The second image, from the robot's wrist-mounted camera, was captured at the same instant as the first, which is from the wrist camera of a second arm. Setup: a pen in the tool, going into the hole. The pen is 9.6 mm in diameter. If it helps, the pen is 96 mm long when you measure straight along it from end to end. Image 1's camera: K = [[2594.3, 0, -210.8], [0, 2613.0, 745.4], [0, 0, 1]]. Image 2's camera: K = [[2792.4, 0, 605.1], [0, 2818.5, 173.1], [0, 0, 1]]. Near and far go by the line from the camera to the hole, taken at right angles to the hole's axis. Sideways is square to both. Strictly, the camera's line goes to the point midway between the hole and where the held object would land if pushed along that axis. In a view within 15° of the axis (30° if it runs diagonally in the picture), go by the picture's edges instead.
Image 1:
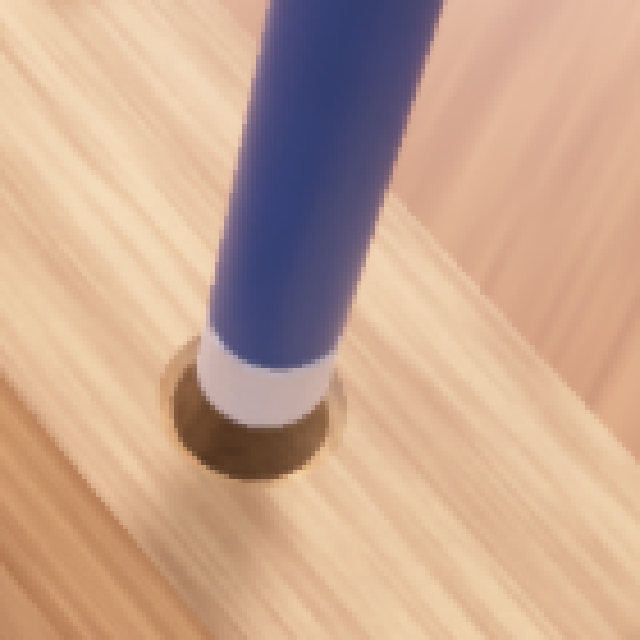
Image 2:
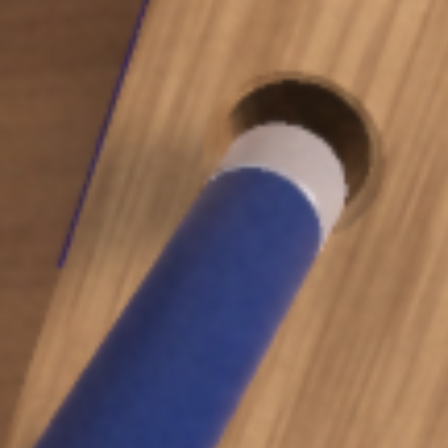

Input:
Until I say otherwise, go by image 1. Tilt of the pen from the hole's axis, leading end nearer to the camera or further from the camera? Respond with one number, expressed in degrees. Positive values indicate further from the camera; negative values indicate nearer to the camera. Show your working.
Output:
Leading end at (262,373)
30 mm back along its center line: (319,144)
If it were straight, that would be at (343,114)
The difference has a component of 33.7 px nearer to the camera
At about 13.22 px/mm, that's 33.7 / 13.22 = 2.5 mm
Its tail end leans asin(2.5 / 30) = 5° that way, so its leading end points further from the camera
So: 5
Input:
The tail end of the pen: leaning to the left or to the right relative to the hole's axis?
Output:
left
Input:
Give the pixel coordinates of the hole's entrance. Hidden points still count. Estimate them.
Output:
(252,404)
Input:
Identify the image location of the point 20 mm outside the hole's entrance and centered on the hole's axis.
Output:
(301,248)
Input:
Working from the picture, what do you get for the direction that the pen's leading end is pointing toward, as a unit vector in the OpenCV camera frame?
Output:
[0.05, 0.33, 0.94]
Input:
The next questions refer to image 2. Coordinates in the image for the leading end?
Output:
(285,178)
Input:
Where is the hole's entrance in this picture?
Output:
(293,157)
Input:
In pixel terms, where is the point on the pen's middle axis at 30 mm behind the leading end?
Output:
(182,353)
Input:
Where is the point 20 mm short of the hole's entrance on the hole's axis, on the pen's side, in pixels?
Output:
(255,265)
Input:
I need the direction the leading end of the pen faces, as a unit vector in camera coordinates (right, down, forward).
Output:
[0.12, -0.38, 0.92]
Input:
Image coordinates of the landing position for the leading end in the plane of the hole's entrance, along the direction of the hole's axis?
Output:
(293,157)
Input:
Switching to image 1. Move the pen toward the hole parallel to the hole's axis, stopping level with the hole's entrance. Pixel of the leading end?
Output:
(252,404)
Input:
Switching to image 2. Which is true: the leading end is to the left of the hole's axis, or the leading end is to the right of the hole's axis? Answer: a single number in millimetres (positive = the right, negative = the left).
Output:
0.0
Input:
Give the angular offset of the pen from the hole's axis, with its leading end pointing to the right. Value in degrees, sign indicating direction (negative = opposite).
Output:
5
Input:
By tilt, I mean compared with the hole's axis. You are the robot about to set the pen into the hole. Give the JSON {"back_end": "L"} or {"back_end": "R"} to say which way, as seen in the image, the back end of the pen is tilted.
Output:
{"back_end": "L"}
